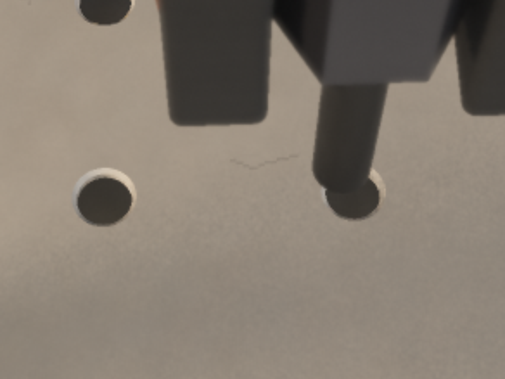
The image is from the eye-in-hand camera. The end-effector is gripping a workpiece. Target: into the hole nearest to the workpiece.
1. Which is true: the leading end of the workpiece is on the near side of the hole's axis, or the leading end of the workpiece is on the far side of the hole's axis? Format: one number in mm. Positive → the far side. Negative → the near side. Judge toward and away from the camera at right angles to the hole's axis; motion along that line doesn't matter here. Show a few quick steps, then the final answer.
Leading end at [341, 166], hole at [353, 191]
Gap along the axis ≈ 22.2 mm
Pushed straight in, it lands at [325, 251]
Its miss has a component of 64.5 px to the near side
Scale that way ≈ 7.93 px/mm
Offset = 64.5 / 7.93 = 8.1 mm
Answer: -8.1

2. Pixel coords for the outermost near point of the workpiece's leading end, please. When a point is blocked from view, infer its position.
[336, 192]

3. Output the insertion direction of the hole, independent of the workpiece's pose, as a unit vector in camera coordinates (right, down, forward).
[-0.01, 0.39, 0.92]

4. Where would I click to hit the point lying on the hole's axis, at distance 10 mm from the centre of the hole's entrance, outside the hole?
[361, 152]

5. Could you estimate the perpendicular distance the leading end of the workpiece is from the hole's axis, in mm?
8.3
